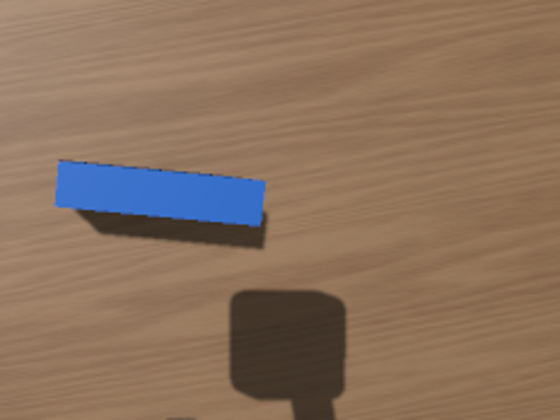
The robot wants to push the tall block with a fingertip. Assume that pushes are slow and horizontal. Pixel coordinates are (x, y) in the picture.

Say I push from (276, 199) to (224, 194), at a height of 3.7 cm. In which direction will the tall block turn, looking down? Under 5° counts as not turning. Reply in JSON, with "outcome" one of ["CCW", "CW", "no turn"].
{"outcome": "no turn"}
